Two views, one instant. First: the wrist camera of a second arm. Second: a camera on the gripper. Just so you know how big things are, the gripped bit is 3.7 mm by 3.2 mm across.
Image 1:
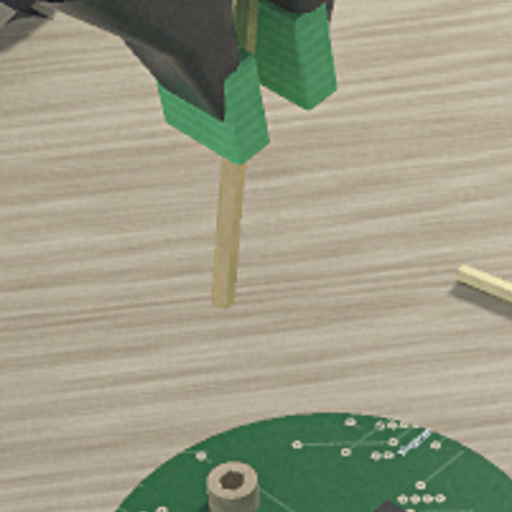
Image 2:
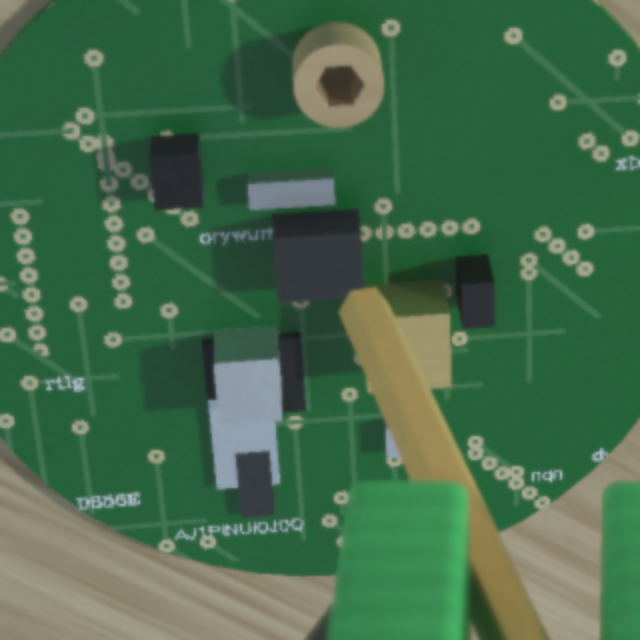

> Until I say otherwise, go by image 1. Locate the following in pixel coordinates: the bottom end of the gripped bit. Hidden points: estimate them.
(222, 303)
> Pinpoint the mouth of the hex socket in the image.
(232, 480)
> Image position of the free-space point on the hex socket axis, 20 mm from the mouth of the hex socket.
(226, 389)
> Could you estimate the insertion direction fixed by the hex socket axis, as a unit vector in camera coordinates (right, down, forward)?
[0.02, 0.79, 0.61]
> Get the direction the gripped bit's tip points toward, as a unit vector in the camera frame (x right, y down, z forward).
[-0.09, 0.86, 0.51]
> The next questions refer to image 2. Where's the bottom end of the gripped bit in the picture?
(363, 306)
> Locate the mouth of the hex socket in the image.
(339, 86)
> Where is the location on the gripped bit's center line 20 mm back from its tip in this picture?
(434, 462)
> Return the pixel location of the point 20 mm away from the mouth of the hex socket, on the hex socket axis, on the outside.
(350, 187)
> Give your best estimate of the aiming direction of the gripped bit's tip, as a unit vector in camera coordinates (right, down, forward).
[-0.30, -0.43, 0.85]
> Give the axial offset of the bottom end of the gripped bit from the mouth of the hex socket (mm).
38
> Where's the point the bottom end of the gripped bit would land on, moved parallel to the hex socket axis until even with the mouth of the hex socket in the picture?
(339, 91)
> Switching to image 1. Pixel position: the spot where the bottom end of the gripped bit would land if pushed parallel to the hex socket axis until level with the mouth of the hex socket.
(234, 481)
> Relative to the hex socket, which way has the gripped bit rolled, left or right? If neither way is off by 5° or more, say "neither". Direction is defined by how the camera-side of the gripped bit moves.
neither
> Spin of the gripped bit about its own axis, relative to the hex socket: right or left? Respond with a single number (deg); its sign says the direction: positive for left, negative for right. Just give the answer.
0
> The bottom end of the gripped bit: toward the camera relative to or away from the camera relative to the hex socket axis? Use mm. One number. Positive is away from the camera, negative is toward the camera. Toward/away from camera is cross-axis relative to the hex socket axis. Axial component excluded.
0
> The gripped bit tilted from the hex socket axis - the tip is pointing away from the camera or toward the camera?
Toward
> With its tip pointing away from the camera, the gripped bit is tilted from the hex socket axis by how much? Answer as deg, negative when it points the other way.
-7
